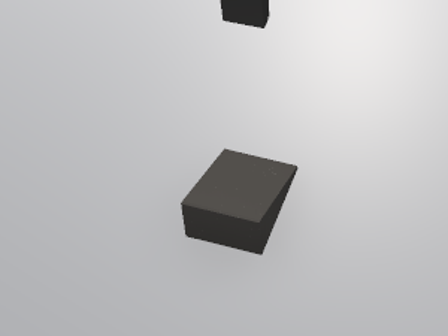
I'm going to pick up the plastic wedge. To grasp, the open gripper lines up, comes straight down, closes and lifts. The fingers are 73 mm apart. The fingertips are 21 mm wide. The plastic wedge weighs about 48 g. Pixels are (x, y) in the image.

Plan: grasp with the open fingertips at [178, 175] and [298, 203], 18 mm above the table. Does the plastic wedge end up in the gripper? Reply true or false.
true
